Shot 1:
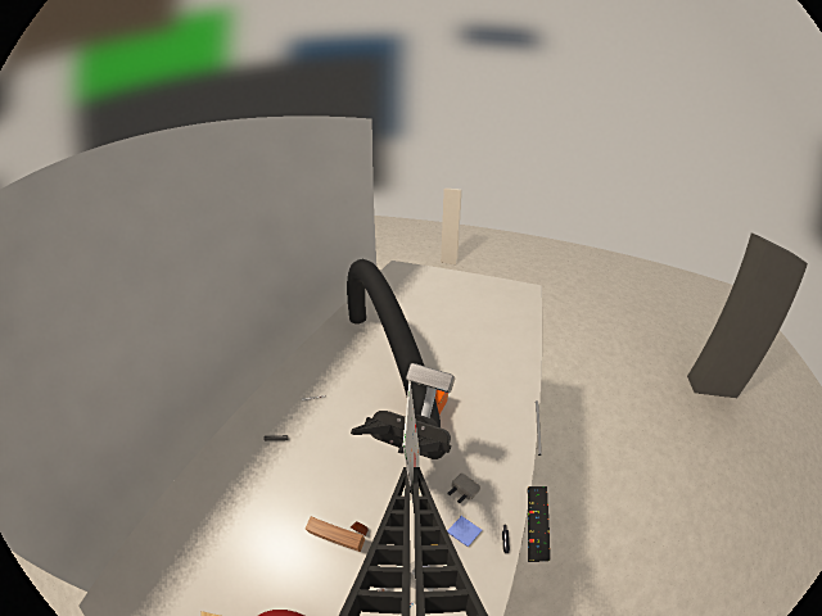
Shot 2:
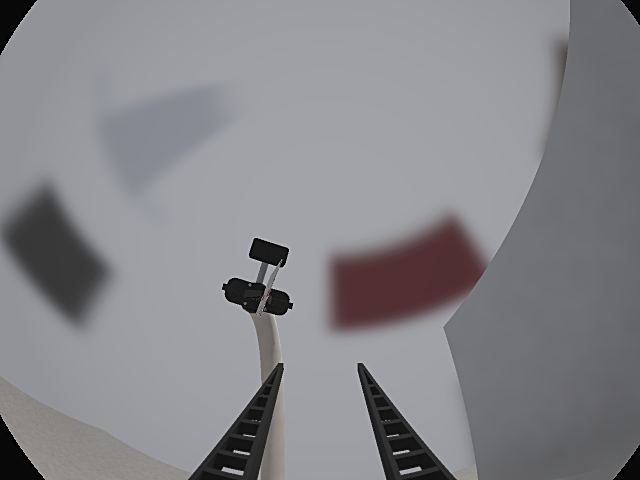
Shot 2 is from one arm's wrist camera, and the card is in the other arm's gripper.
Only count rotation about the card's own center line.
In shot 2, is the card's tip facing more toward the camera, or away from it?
toward

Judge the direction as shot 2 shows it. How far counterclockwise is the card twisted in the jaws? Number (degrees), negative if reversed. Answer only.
-6.9
